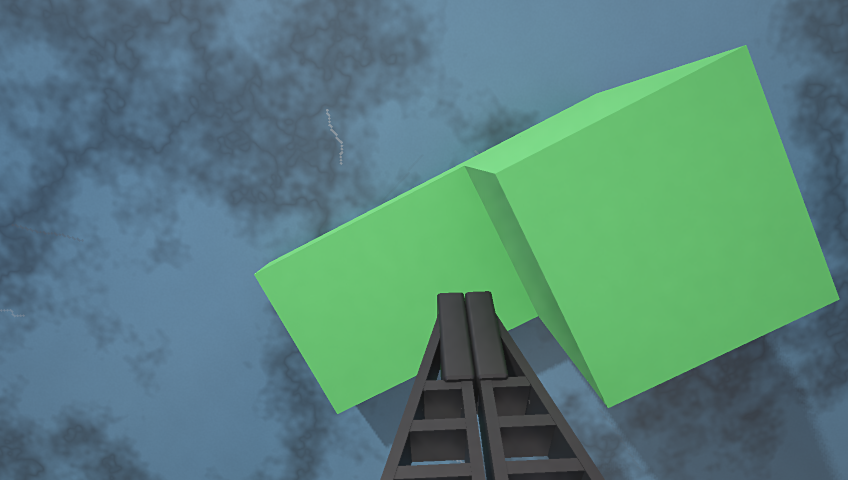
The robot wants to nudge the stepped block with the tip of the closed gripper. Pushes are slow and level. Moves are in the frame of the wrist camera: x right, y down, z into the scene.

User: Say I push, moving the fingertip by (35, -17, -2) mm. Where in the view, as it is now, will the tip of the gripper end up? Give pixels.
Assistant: (617, 235)

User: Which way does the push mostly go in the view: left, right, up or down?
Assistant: right

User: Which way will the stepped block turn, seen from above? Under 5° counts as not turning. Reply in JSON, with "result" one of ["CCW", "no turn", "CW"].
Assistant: {"result": "no turn"}
